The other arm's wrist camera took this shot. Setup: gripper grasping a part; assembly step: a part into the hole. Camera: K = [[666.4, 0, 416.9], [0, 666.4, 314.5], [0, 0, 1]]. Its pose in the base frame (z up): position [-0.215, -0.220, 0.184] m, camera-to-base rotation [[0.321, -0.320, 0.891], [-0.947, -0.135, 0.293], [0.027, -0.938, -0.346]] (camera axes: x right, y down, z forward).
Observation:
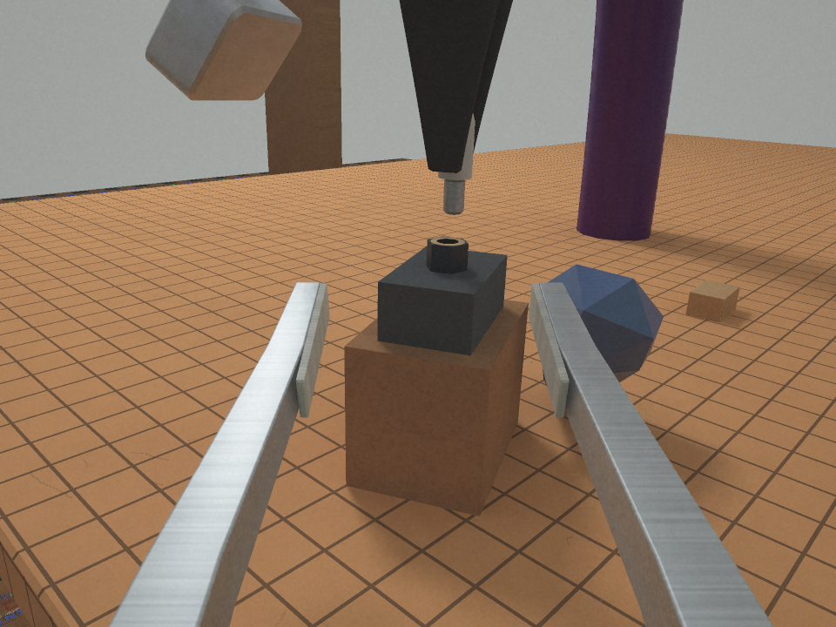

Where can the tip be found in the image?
[453, 213]
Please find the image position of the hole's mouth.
[447, 241]
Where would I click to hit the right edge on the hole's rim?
[458, 241]
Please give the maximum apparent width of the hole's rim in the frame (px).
22
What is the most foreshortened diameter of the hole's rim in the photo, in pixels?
5
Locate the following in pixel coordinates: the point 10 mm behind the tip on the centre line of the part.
[454, 187]
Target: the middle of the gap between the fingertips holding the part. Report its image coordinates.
[450, 169]
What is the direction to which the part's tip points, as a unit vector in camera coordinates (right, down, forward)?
[-0.03, 0.94, 0.35]
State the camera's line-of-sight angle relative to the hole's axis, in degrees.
76
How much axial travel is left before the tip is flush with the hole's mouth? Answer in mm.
11.4 mm
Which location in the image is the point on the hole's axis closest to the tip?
[448, 213]
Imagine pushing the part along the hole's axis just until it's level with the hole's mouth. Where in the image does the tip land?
[451, 241]
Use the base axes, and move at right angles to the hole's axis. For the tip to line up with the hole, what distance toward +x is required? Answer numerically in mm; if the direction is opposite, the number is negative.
0.0
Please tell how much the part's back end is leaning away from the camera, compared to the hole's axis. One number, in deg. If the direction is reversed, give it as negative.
0
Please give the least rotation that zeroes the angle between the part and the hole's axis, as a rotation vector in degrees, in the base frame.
[0, 0, 0]
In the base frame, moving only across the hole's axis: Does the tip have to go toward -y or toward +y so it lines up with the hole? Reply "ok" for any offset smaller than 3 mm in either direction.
ok
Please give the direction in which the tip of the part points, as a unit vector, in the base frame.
[0.00, 0.00, -1.00]
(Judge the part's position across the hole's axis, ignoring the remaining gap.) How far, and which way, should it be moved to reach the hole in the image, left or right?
1.7 mm left
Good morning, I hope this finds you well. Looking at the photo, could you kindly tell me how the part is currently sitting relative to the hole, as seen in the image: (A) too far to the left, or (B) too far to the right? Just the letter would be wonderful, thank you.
B
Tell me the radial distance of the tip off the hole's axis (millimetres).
1.8
